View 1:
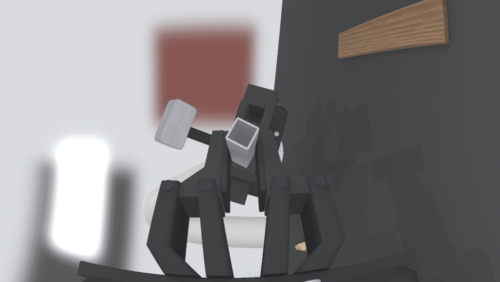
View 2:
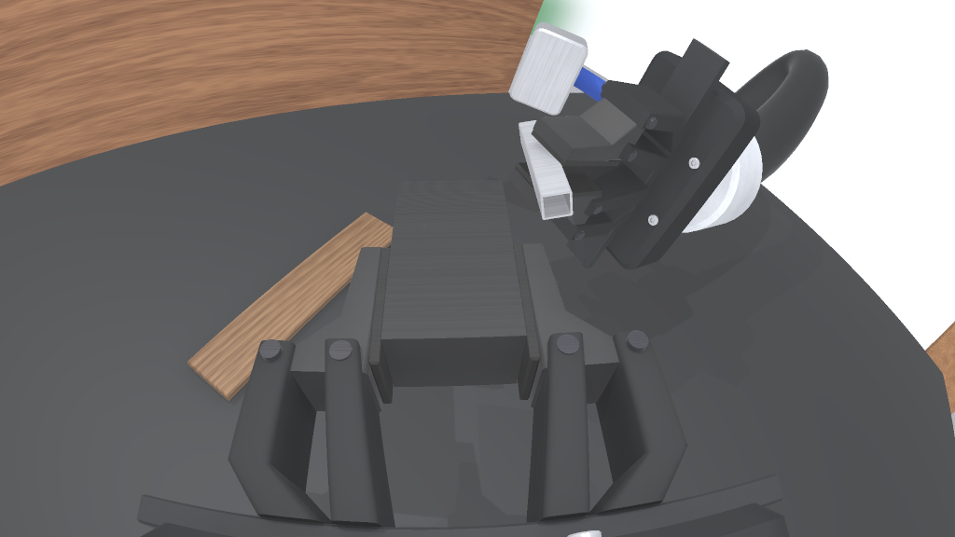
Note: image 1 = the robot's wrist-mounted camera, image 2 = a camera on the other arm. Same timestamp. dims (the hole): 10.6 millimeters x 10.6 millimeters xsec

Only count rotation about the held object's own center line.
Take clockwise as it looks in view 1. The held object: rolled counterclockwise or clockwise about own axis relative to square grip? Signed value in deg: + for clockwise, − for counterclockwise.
29.7
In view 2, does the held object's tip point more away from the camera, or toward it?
Toward
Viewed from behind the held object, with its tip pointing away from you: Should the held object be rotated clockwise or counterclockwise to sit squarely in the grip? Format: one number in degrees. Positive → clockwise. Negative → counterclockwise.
-29.7
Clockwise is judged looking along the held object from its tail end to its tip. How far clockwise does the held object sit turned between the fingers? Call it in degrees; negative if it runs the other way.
29.7
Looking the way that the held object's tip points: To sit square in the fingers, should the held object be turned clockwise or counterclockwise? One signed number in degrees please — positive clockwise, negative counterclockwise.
-29.7
